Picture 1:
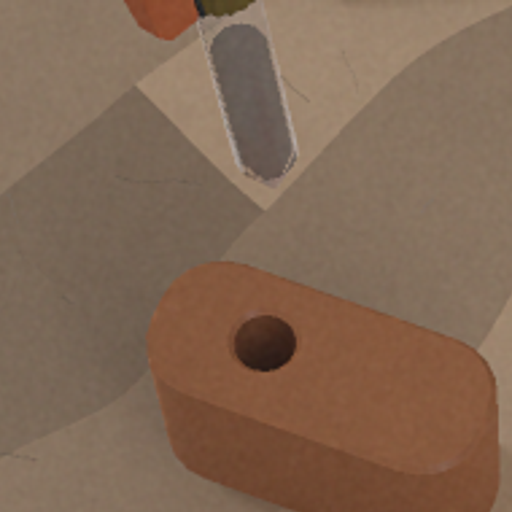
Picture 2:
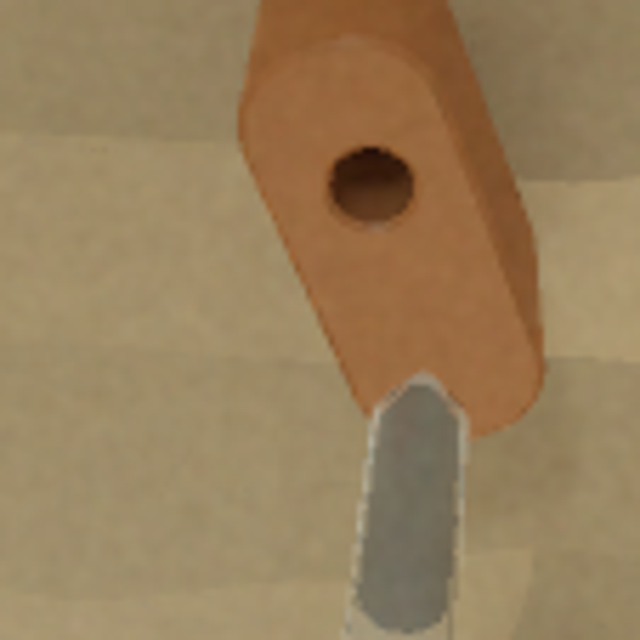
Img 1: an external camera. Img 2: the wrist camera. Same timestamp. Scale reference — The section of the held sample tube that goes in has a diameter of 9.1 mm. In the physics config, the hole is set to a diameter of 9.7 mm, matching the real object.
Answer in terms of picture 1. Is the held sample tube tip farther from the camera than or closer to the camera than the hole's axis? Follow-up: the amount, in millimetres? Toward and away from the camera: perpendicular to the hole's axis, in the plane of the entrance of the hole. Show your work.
Picture 1: tip at (273, 181), hole at (264, 340)
Picture 2: tip at (423, 381), hole at (371, 189)
Let g be the gap along the axis, d the offset away from picture 1's camera, and s the offset to the right in picture 1
s ≈ 5.2 mm
In picture 1 it looks 21.9 mm out along the axis: 0.47 g + 0.88 d - 0.01 s = 21.9
In picture 2 it looks 18.1 mm out along the axis: 0.46 g - 0.74 d + 0.5 s = 18.1
Solving: g = 39.7 mm, d = 3.7 mm
Final answer: Farther, 3.7 mm
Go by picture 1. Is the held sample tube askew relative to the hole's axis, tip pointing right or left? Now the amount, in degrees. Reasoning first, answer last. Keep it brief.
Tip at (273, 181)
30 mm back along its center line: (243, 66)
If it were straight, that would be at (255, 65)
The difference has a component of 11.6 px left
At about 7.49 px/mm, that's 11.6 / 7.49 = 1.5 mm
Its back end leans asin(1.5 / 30) = 3° that way, so its tip points right
Final answer: Right, 3°
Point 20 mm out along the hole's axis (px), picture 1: (253, 276)
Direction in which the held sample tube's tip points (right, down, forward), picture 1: [0.05, 0.33, 0.94]
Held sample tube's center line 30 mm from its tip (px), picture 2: (406, 564)
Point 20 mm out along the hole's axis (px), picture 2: (365, 277)
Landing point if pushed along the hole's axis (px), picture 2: (426, 192)
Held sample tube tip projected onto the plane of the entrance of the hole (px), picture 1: (294, 314)
